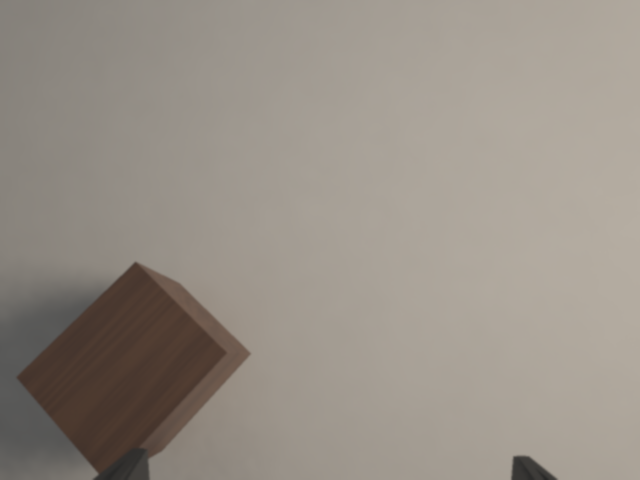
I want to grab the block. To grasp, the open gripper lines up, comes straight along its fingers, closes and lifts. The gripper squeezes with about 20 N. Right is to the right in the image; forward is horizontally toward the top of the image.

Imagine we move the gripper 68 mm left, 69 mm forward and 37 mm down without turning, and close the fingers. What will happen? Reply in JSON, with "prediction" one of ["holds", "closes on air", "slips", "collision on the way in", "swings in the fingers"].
{"prediction": "slips"}

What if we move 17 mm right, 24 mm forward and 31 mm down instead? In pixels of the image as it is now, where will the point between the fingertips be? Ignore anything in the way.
[372, 375]

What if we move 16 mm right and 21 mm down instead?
[377, 451]
